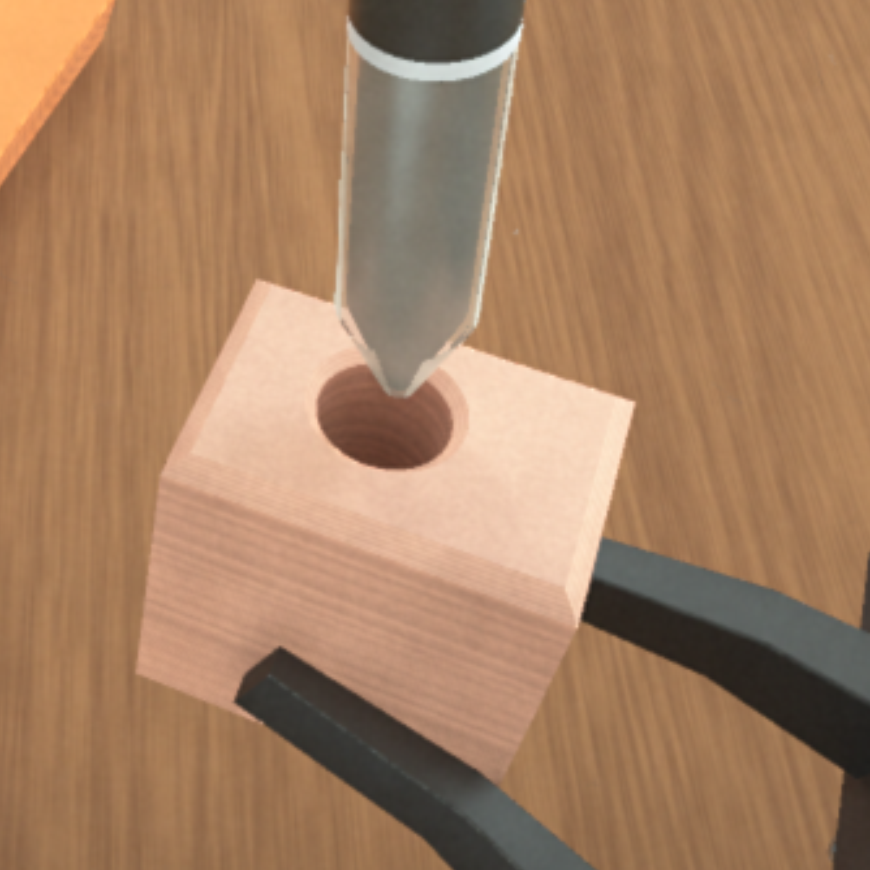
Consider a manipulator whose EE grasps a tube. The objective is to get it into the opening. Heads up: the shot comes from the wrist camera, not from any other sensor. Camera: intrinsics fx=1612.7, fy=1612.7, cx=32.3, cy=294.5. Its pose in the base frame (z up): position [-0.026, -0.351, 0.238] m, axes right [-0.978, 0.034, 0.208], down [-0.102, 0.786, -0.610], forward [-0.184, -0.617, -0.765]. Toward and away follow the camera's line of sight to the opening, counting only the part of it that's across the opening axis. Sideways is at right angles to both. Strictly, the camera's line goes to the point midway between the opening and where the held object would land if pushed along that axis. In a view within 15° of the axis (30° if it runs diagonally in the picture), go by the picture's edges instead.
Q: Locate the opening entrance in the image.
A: (386, 407)
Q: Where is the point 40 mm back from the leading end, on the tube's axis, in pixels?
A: (427, 85)
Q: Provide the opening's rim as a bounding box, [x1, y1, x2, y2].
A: [318, 355, 455, 461]
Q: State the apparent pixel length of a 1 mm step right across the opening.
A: 9.6
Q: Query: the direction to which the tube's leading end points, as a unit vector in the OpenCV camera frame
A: [0.11, 0.67, 0.73]
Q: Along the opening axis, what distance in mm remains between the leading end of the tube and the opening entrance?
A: 6.8 mm
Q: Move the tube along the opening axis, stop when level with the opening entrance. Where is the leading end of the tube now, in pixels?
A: (387, 425)
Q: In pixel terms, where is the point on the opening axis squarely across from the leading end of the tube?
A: (398, 365)
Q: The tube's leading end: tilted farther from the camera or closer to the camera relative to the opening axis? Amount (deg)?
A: Farther, 3°
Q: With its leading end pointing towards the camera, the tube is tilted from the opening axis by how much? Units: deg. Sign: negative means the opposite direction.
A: -3
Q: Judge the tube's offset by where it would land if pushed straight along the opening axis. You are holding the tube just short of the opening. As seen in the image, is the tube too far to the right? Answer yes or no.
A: Yes
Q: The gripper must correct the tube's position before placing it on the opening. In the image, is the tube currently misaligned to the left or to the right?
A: To the right
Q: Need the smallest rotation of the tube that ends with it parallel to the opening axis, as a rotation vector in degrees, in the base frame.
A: [0, -7, -1]
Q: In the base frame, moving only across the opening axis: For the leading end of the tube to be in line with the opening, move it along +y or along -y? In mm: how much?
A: -y, 2.5 mm
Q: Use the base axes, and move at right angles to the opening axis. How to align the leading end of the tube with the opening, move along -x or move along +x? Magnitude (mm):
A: -x, 0.4 mm
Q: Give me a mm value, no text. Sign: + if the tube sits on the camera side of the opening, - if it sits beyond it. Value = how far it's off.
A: 2.5
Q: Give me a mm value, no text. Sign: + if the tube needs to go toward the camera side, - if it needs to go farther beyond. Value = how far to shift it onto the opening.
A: -2.5
